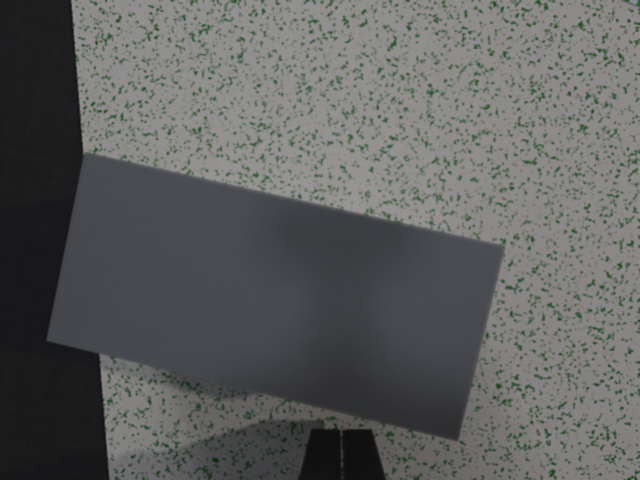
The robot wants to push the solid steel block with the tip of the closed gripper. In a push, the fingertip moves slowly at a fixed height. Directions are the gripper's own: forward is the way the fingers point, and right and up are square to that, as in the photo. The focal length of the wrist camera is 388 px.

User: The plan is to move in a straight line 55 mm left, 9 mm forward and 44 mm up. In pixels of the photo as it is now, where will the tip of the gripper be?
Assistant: [133, 294]

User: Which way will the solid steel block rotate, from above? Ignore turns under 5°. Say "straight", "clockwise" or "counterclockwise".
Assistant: clockwise
